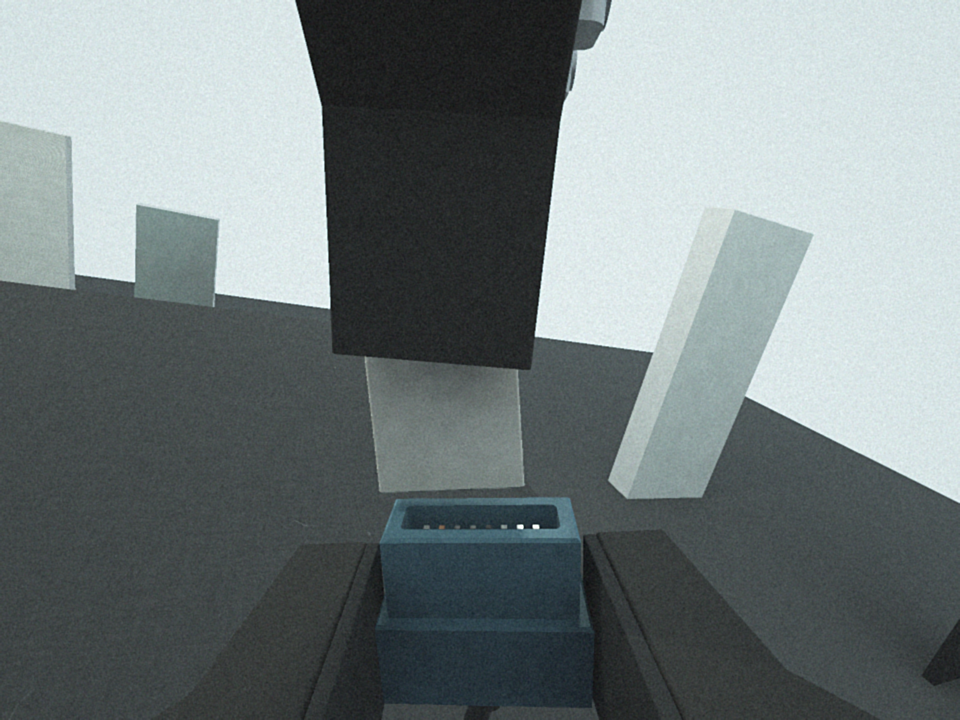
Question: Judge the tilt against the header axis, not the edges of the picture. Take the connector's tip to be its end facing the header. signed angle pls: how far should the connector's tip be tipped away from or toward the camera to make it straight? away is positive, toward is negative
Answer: +6°
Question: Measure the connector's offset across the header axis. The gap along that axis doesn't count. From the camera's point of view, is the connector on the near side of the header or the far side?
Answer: The far side.
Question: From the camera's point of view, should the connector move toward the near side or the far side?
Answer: Toward the near side.
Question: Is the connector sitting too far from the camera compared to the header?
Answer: Yes
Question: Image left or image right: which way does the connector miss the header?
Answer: Image left
